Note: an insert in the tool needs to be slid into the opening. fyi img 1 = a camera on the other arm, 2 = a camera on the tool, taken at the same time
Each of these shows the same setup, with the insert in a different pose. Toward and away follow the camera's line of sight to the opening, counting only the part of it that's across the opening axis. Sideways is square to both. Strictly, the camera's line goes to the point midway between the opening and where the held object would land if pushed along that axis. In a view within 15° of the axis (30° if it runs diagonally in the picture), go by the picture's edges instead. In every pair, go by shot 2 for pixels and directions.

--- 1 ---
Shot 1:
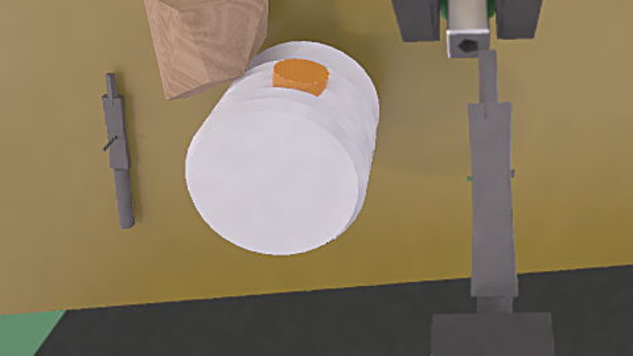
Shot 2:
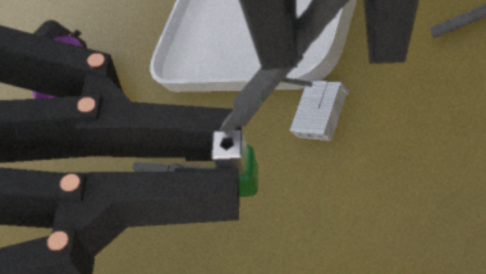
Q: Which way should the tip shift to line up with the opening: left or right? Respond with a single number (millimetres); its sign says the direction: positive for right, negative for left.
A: -1.2

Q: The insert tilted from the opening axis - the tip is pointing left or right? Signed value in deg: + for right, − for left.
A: -28.0

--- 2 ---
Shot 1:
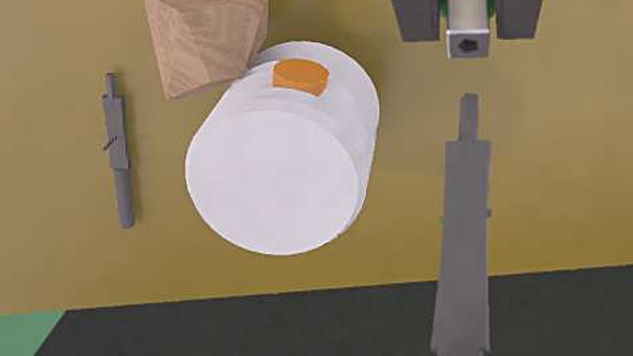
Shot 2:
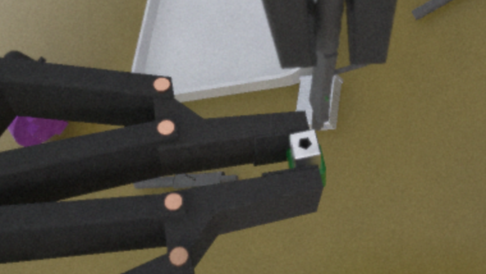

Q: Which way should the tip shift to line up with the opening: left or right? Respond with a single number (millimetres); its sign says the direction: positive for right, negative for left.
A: -3.8

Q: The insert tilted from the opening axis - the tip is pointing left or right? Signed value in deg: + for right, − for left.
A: -3.4

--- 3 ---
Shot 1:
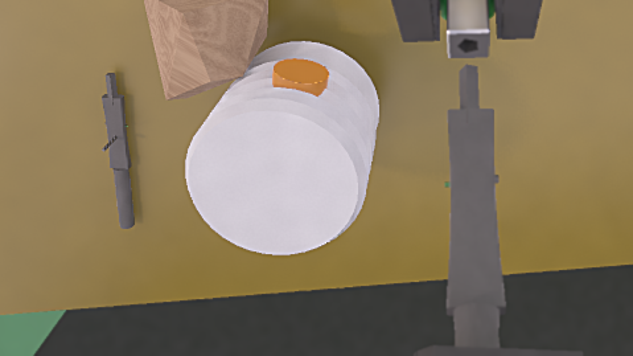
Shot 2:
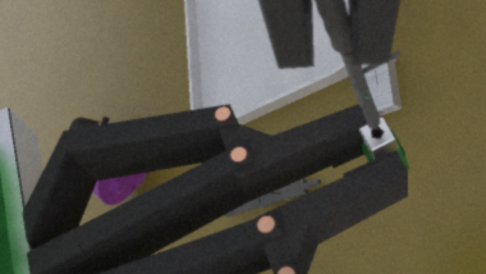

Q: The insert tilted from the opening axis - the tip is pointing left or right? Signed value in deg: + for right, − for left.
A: 0.1

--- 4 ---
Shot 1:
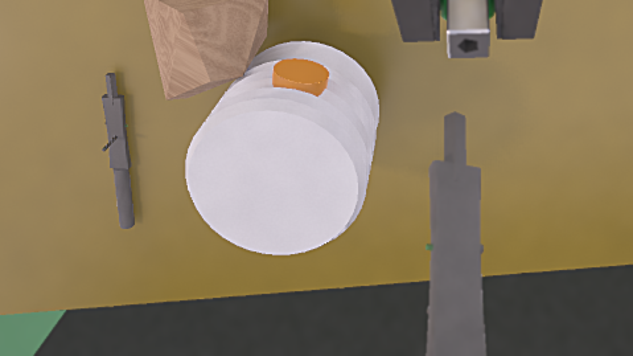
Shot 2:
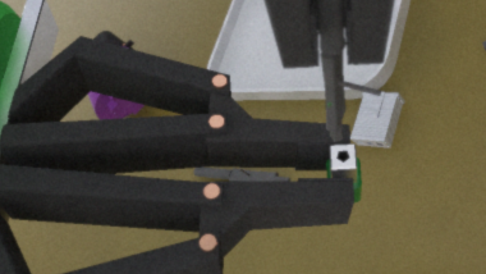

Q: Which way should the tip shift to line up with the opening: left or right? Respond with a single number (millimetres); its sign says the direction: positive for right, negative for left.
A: 1.5

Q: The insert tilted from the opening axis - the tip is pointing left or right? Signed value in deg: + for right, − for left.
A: 0.0

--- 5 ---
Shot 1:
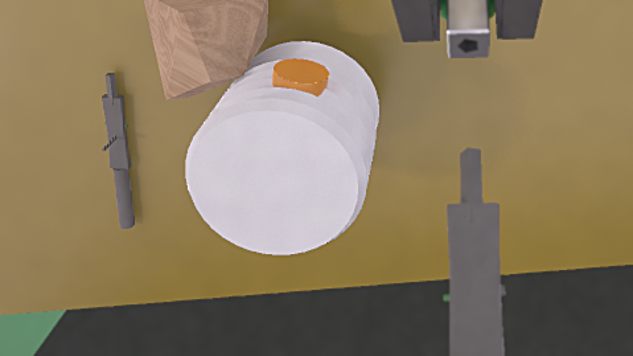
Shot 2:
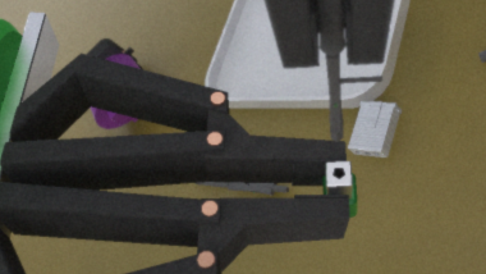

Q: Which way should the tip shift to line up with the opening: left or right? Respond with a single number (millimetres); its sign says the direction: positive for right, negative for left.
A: 0.0

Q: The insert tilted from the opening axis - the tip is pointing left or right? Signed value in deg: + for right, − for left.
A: 0.0

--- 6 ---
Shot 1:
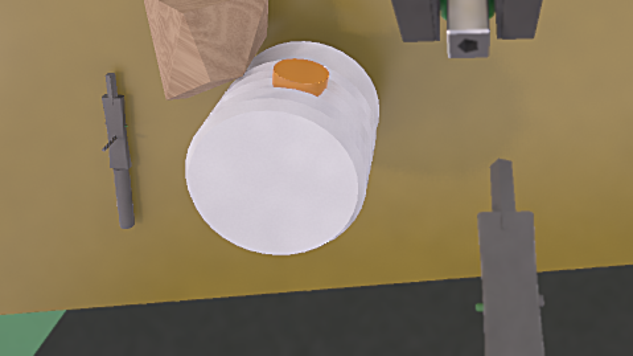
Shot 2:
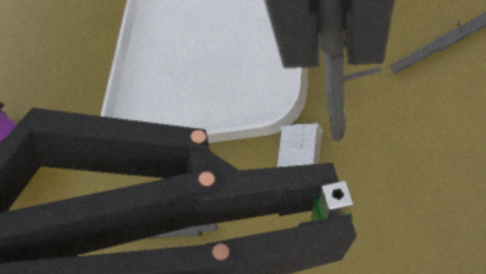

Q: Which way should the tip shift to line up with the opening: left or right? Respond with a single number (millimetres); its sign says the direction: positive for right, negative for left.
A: 4.5

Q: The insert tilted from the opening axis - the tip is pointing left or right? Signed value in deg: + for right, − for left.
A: 7.7
